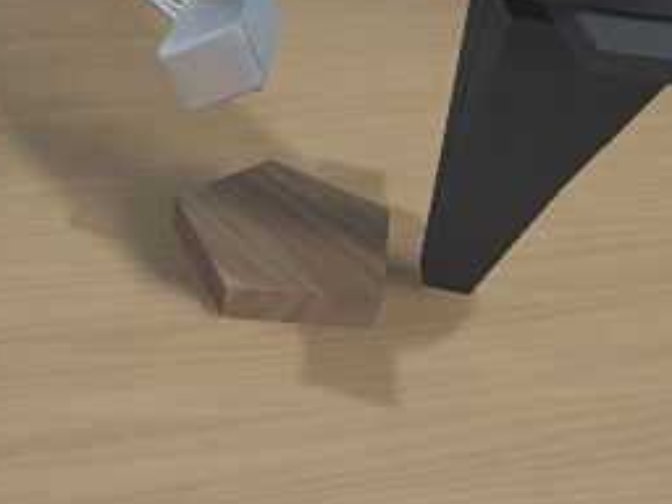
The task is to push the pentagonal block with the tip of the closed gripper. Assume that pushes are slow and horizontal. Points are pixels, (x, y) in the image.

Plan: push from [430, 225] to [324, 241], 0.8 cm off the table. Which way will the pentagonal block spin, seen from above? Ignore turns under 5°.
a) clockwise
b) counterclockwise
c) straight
c
